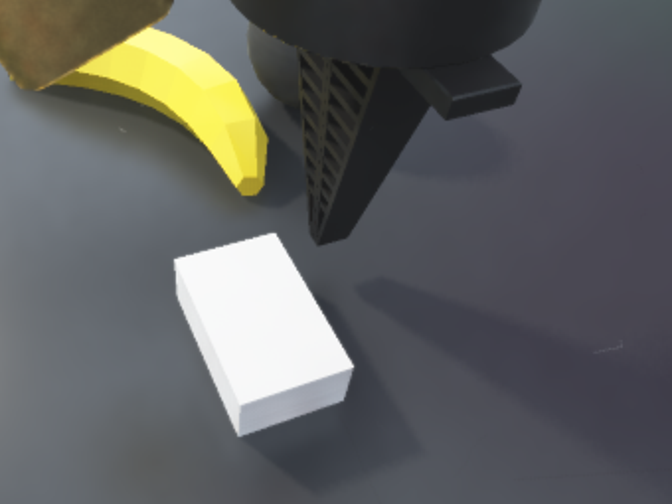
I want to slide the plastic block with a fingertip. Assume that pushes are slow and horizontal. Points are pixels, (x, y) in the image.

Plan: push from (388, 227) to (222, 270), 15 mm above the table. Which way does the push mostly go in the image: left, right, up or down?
left

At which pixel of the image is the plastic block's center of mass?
(257, 329)

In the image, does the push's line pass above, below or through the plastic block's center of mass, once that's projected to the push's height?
Above it

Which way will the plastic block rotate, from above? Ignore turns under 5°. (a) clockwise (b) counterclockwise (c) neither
b
